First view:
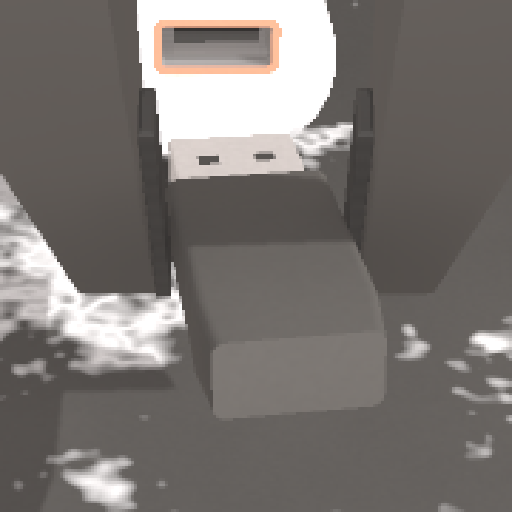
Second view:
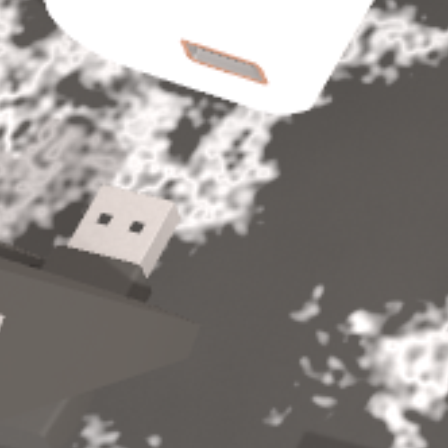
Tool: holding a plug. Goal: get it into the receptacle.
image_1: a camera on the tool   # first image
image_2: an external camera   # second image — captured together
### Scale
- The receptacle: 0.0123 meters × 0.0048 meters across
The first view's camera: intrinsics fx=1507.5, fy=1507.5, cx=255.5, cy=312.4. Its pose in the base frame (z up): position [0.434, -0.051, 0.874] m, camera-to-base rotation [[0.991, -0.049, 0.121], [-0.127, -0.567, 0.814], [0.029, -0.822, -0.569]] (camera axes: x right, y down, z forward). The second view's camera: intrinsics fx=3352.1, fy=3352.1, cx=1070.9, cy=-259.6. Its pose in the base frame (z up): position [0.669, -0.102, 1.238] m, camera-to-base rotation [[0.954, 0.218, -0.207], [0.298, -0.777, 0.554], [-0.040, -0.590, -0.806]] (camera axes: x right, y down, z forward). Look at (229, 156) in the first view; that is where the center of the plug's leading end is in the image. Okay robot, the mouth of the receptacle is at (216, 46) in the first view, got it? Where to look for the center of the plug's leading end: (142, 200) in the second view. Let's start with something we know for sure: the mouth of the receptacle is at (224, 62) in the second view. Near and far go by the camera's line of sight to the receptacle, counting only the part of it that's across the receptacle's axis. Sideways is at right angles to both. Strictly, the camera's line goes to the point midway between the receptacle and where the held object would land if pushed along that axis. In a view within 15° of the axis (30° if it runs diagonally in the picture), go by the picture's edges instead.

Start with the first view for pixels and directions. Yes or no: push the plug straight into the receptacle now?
No. Tilt the plug's tail end 5° to the left and 5° further from the camera, pivoting on its leading end. Then guide it straight in.
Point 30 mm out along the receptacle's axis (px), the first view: (232, 180)
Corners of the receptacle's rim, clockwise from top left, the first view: (161, 26), (272, 26), (271, 66), (161, 66)
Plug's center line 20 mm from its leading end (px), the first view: (259, 248)
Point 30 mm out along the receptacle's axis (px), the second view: (125, 228)
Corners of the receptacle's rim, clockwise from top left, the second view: (185, 42), (256, 65), (263, 81), (193, 58)
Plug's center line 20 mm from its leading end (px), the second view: (78, 312)
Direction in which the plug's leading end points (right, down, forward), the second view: [0.29, -0.72, 0.63]
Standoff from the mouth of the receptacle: 25.0 mm
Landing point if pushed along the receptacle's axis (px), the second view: (224, 62)
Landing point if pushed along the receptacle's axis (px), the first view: (217, 47)
